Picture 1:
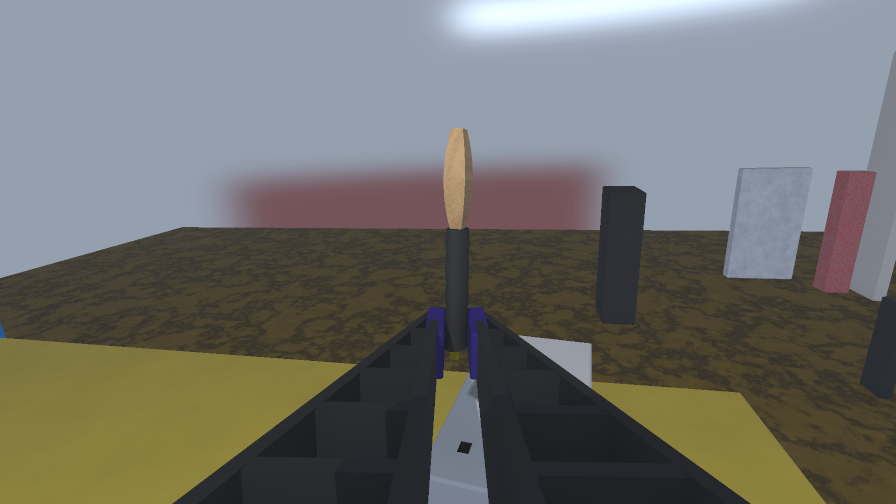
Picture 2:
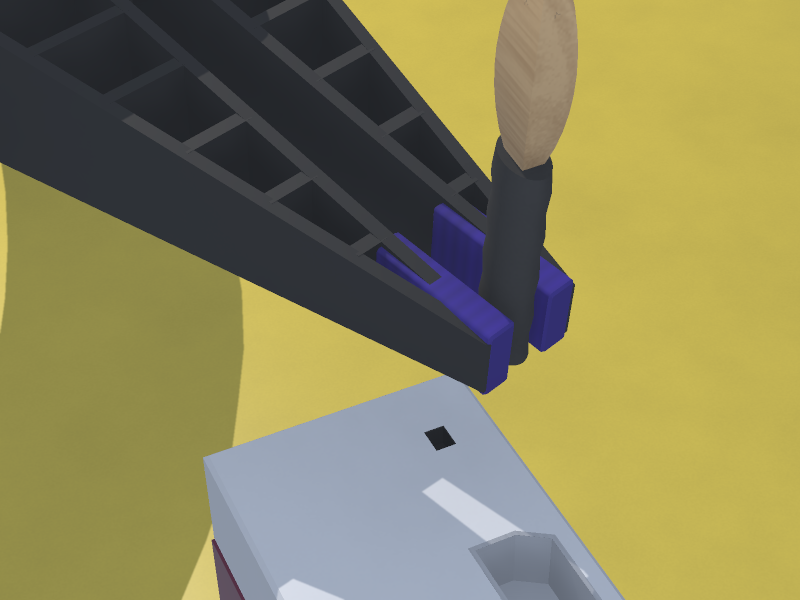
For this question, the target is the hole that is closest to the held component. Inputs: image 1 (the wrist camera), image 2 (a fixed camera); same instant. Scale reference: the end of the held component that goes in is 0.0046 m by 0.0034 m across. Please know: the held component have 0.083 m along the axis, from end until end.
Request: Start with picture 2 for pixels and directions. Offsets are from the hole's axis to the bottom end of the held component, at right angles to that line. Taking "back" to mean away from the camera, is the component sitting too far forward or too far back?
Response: too far forward

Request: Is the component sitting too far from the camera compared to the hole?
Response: No

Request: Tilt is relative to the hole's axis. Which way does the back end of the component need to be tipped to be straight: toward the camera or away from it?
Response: The back end needs to be tipped away from the camera.

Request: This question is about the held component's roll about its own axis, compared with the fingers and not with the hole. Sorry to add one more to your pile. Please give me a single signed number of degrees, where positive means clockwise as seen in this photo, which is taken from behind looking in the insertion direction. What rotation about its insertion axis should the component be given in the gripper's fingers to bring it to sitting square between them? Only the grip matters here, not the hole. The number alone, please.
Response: -17

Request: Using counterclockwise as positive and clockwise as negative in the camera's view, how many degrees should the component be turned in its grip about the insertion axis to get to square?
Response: +17°

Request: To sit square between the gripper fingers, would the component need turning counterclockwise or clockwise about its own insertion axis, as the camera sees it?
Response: Counterclockwise

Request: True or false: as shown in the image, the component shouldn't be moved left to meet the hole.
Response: False

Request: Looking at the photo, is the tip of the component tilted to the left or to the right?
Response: To the left.

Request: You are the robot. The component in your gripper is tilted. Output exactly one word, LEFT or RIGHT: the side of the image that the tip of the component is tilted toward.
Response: LEFT

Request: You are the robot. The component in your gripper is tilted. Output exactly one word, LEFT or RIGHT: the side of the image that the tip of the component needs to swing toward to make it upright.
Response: RIGHT
